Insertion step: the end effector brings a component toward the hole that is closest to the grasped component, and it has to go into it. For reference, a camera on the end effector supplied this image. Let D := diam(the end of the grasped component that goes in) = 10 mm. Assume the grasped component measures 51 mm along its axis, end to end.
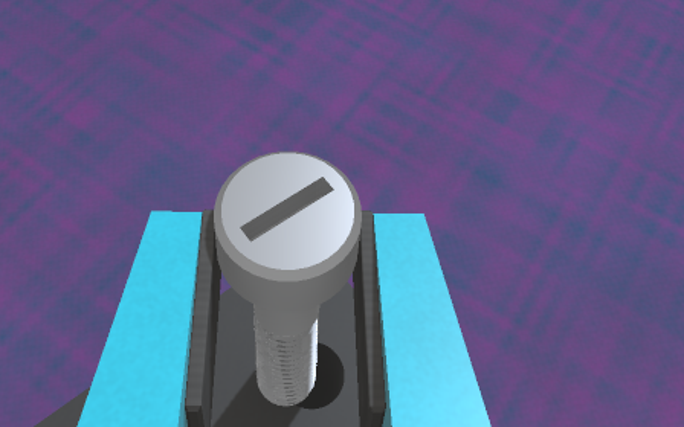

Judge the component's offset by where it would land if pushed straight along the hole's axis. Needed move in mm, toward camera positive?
-0.6 mm

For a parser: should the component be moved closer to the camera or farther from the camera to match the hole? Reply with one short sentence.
It should be moved farther from the camera.

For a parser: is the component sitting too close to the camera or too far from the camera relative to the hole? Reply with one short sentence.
It is too close to the camera.

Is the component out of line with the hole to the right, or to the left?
left
